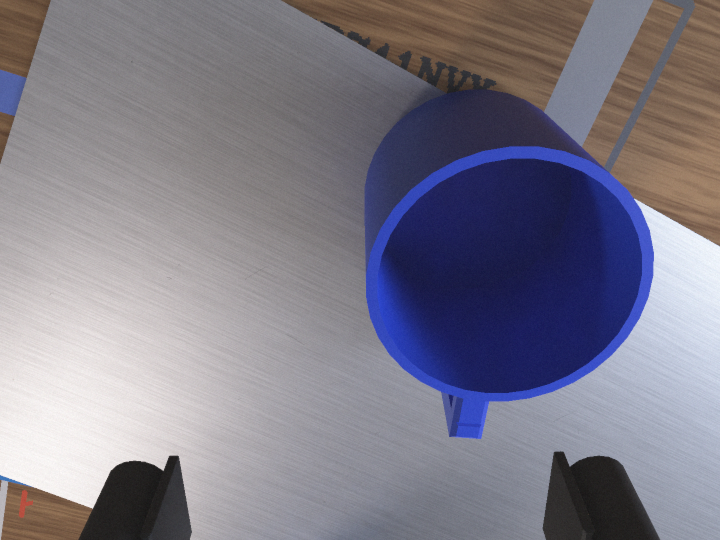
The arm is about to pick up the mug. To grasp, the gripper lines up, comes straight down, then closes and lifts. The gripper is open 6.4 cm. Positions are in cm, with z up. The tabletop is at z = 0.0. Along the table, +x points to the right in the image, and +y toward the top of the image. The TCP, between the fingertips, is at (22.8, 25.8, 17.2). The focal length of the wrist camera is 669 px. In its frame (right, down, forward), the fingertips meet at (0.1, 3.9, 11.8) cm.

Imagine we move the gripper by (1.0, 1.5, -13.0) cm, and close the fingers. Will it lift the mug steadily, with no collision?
Yes
